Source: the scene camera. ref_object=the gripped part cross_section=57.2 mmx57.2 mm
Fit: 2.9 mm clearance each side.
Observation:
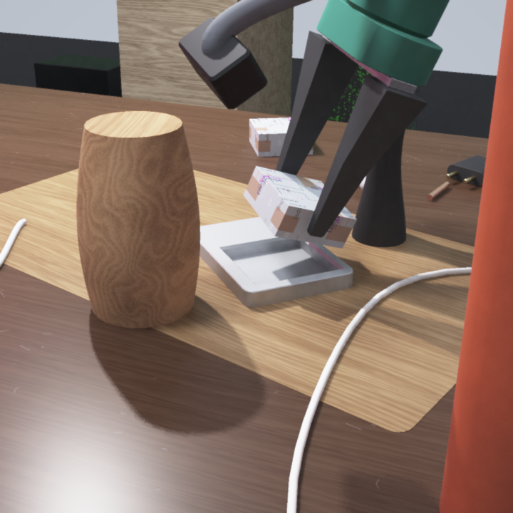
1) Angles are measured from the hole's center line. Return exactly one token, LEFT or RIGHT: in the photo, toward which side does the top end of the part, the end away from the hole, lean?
RIGHT
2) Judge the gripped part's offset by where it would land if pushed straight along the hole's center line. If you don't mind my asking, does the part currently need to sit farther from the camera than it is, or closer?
closer
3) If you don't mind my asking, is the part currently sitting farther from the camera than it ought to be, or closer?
farther
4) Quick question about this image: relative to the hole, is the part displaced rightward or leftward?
It's displaced rightward.
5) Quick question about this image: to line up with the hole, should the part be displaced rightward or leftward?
It should be displaced leftward.
